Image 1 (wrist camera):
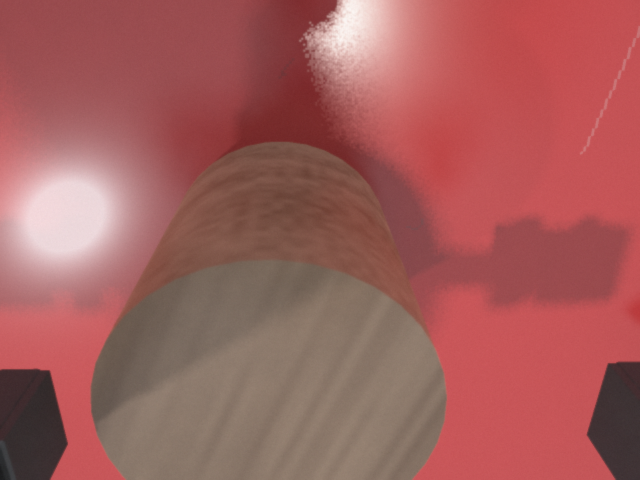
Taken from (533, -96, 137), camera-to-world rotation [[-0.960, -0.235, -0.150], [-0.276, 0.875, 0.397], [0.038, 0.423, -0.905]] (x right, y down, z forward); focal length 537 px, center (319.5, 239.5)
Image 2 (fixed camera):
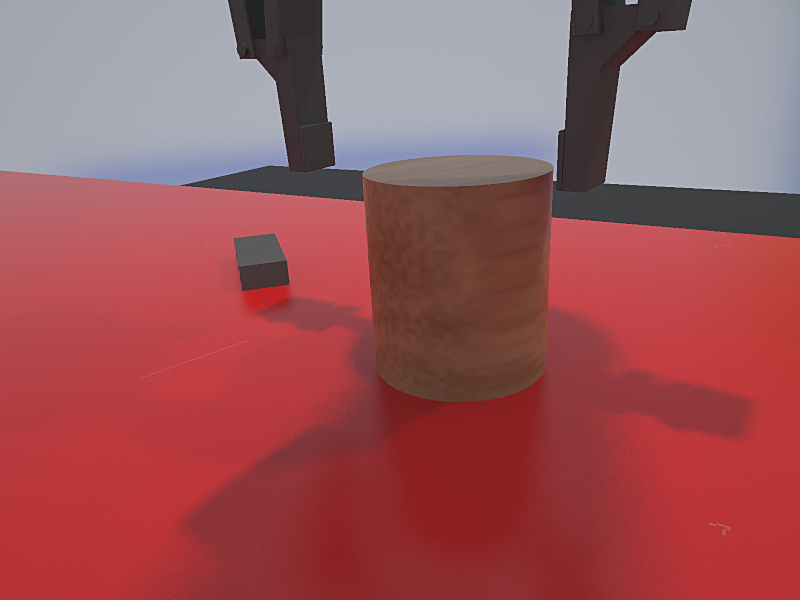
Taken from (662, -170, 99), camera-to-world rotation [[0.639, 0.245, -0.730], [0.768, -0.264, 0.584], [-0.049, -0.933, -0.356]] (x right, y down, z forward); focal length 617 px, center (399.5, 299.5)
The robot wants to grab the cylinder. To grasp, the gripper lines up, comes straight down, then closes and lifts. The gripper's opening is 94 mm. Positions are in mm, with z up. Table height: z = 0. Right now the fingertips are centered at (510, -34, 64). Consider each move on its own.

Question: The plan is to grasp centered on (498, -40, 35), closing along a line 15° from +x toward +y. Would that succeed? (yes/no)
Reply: no

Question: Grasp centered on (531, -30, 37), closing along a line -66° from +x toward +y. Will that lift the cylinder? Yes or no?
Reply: Yes

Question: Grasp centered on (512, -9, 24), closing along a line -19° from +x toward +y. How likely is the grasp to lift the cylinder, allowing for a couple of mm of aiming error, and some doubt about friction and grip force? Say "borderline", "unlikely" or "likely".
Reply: borderline

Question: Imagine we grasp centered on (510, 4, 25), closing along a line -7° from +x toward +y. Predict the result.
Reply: A finger catches its edge, and pushes it aside.

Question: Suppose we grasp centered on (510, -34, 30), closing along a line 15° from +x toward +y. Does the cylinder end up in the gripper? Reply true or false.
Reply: true

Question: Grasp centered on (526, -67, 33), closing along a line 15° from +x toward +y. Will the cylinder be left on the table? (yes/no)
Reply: yes

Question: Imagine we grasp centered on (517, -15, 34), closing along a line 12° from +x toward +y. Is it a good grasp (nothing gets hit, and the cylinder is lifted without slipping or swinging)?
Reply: Yes

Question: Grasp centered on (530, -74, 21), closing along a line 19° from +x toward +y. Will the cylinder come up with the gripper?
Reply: No

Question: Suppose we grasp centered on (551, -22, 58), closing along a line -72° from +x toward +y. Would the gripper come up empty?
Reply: Yes.

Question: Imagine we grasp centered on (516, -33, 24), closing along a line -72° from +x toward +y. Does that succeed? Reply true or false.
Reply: true

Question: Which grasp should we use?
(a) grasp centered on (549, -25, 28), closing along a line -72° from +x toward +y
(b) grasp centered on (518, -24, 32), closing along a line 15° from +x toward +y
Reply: (b)
